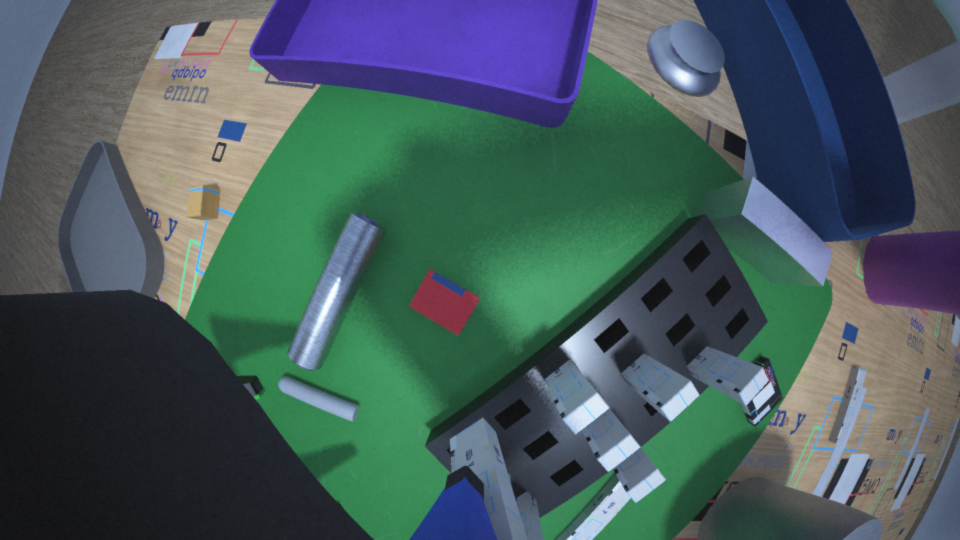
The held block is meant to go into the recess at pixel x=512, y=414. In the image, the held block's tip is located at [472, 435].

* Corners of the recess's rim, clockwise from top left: [493, 417], [520, 398], [531, 411], [505, 430]
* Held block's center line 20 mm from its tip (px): [477, 462]
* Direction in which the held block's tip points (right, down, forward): [-0.10, -0.08, 0.99]
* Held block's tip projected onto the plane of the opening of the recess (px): [476, 401]
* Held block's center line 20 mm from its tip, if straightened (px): [469, 459]

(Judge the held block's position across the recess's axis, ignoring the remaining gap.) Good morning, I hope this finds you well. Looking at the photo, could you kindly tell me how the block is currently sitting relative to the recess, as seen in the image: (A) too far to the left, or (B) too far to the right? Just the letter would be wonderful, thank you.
A

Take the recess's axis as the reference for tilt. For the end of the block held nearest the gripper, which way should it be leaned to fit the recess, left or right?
left

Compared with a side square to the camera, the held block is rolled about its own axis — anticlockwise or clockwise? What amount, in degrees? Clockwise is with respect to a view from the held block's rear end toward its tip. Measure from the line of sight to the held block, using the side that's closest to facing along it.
Anticlockwise, 28.8°

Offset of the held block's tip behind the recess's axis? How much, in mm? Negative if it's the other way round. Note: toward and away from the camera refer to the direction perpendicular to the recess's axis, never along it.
-7.8

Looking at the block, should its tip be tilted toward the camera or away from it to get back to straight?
away

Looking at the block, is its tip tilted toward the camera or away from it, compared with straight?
toward
